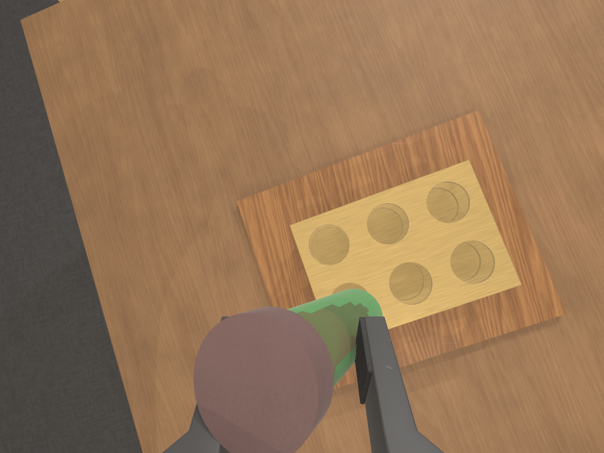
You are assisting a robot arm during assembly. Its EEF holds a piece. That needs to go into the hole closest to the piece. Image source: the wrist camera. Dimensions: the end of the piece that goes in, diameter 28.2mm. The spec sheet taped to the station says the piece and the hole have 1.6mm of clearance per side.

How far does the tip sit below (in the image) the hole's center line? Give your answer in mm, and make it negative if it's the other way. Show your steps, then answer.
Tip at [355, 316], hole at [350, 303]
Gap along the axis ≈ 83.9 mm
Pushed straight in, it lands at [350, 296]
Its miss has a component of 7.5 px toward the top of the picture
Scale that way ≈ 1.34 px/mm
Offset = 7.5 / 1.34 = 5.6 mm
So: -5.6
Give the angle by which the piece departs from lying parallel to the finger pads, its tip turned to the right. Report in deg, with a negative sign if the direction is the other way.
22
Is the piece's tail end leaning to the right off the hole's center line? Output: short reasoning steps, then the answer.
Tip at [355, 316]
50 mm back along its center line: [323, 337]
If it were straight, that would be at [361, 340]
The difference has a component of 37.8 px to the left
At about 2.71 px/mm, that's 37.8 / 2.71 = 13.9 mm
Its tail end leans asin(13.9 / 50) = 16° that way, so its tip points to the right
So: no
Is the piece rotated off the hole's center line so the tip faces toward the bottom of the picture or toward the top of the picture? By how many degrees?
0°
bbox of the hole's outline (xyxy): [329, 282, 371, 324]
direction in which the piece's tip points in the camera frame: [0.38, 0.08, 0.92]
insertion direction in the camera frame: [0.11, 0.08, 0.99]
